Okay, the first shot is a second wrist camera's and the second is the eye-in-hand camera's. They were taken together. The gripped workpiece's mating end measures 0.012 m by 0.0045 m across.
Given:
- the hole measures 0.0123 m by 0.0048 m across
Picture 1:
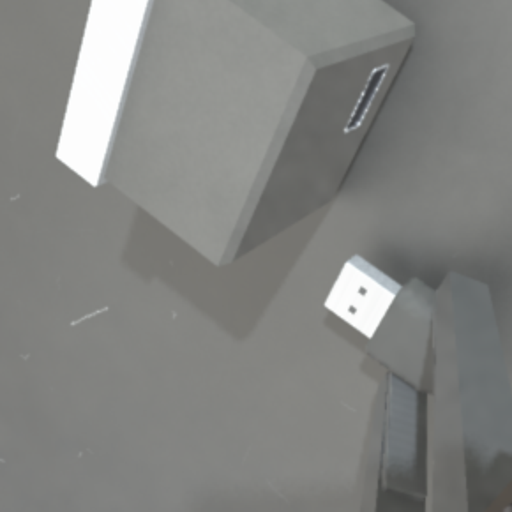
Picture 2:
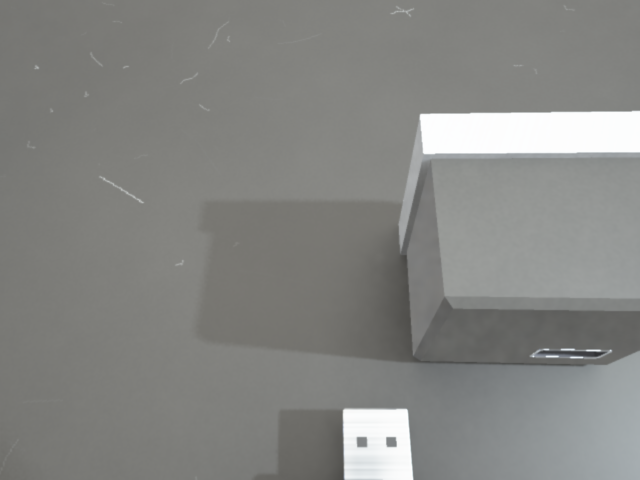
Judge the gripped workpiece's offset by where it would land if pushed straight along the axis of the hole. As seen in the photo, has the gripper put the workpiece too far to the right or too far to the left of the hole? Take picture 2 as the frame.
It has put it too far to the left.
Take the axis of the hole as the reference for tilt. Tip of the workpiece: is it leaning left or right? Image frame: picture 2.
Left.
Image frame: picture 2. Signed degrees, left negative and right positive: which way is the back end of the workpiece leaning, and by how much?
+2°
